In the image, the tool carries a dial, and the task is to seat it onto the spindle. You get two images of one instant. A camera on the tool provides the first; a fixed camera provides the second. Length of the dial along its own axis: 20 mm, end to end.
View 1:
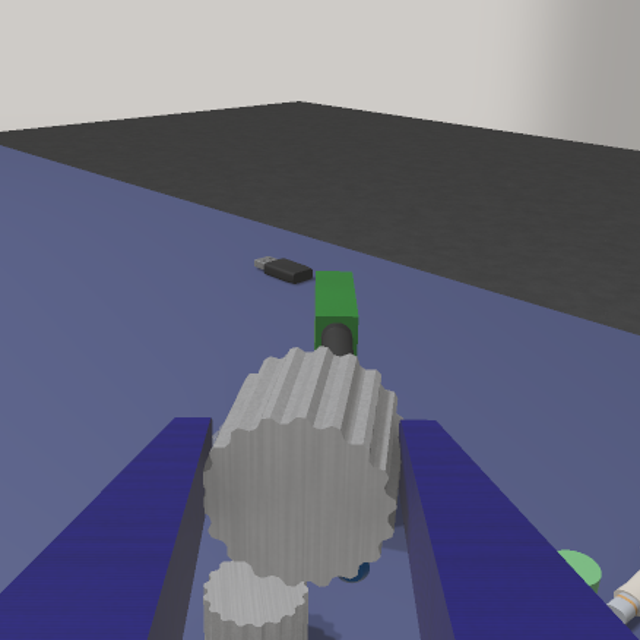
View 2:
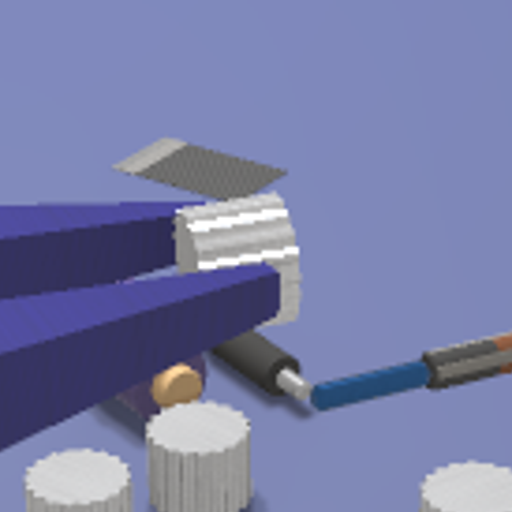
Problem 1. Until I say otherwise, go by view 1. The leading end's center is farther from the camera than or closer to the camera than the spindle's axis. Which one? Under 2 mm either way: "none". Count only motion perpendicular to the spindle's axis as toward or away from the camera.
Closer

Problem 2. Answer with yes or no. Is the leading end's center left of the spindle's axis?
Yes

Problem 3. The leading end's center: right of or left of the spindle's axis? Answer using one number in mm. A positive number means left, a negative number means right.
4

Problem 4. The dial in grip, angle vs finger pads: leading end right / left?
Right

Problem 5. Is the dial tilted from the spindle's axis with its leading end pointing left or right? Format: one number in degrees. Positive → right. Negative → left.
9

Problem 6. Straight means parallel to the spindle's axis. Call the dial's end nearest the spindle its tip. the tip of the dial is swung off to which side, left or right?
right

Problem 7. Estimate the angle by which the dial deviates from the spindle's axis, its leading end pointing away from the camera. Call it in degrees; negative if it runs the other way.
-1

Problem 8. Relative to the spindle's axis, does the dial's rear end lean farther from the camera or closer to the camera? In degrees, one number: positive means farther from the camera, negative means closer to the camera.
1
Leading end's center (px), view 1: (318, 423)
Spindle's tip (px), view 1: (352, 573)
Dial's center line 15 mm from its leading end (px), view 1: (302, 481)
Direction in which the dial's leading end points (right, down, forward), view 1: [0.13, -0.32, 0.94]
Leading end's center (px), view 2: (283, 257)
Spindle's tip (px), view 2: (312, 399)
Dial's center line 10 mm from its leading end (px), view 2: (237, 265)
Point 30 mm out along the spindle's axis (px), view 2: (183, 430)
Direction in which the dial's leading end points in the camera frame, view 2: [0.97, -0.19, 0.12]
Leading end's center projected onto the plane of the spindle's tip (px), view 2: (300, 253)
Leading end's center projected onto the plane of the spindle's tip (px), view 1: (318, 411)

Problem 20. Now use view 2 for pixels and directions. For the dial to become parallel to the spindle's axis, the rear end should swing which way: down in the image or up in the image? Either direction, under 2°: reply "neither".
Down

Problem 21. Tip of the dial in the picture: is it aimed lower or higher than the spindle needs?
lower
